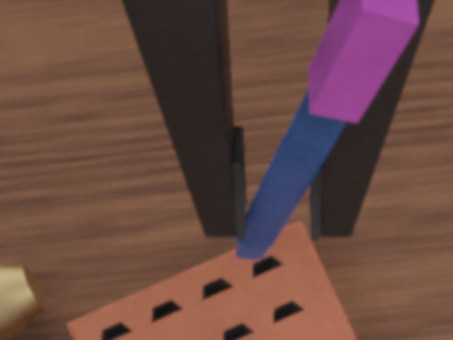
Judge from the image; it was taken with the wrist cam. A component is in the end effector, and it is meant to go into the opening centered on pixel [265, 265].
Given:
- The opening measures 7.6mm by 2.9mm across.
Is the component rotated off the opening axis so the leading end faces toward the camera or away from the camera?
Toward

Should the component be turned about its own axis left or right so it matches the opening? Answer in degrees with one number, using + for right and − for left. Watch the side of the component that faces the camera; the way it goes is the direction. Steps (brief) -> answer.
Across its leading end, its midline runs from (238, 256) to (252, 258)
Matched to the opening, that would run from (239, 259) to (251, 255)
So it's rolled about 24° left
Final answer: 24

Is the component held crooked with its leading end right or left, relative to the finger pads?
Left

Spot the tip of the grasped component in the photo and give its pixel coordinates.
(245, 257)

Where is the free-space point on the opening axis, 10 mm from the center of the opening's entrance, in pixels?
(264, 249)

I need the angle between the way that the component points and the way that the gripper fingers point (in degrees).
26°

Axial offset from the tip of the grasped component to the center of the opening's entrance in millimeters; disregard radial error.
9.1 mm

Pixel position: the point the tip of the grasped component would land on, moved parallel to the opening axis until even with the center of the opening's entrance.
(247, 271)

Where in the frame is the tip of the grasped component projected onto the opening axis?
(264, 251)

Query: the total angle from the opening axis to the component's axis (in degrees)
19°
